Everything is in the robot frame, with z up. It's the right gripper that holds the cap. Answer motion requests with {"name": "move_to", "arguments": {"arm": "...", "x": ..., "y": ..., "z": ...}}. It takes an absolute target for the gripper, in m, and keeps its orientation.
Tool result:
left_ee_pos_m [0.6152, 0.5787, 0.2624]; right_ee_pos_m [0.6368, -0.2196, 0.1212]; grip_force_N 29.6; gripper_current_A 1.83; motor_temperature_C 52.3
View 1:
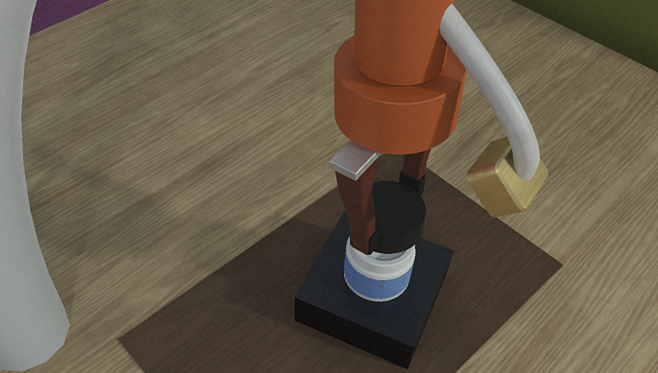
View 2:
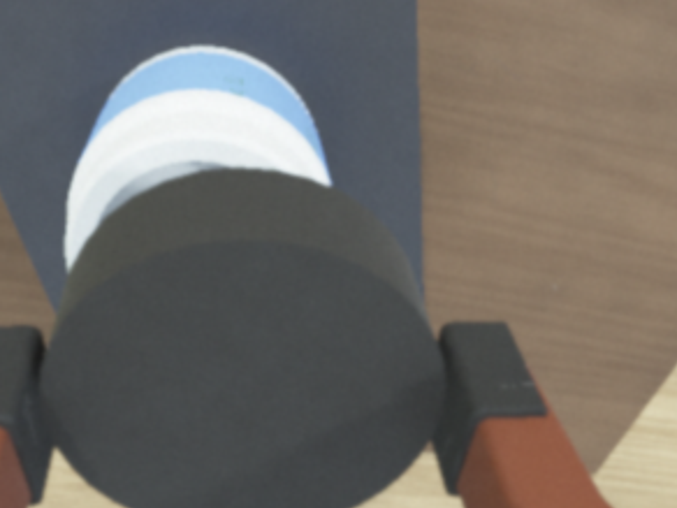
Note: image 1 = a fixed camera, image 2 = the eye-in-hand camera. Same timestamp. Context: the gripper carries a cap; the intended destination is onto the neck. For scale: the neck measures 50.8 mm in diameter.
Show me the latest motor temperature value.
52.3 C
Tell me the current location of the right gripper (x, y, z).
[0.6368, -0.2196, 0.1212]
